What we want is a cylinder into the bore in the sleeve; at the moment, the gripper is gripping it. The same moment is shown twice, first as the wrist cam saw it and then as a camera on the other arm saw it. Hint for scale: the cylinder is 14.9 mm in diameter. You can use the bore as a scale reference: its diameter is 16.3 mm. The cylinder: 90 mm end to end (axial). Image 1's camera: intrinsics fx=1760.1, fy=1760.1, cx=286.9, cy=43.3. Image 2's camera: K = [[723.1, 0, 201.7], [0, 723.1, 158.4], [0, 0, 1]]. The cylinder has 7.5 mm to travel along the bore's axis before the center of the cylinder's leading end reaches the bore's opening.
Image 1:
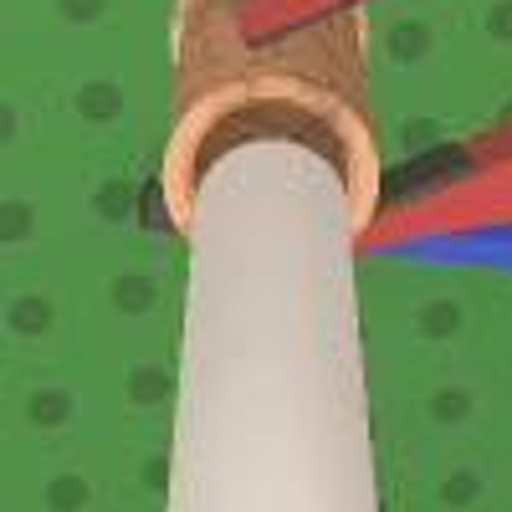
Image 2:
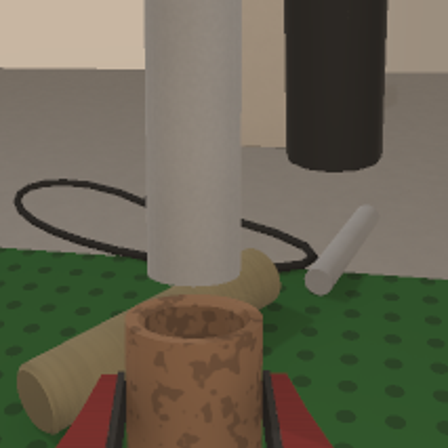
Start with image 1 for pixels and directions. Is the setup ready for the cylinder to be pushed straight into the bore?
Yes. It's lined up and straight, so slide it straight in.
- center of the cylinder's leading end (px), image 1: (270, 209)
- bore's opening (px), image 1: (270, 179)
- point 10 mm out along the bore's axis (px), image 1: (270, 220)
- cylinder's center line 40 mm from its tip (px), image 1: (271, 427)
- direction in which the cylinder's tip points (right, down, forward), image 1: [-0.01, -0.33, 0.94]
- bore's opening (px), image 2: (193, 316)
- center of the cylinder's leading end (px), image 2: (193, 271)
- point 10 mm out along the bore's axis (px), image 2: (193, 256)
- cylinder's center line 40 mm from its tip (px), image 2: (193, 18)
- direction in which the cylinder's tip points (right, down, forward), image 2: [0.00, 0.99, 0.14]
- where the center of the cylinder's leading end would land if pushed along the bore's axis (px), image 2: (193, 316)
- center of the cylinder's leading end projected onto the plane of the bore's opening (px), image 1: (270, 179)
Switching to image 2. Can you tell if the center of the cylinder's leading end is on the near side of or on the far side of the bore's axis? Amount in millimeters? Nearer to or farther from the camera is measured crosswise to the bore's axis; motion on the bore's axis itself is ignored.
0 mm
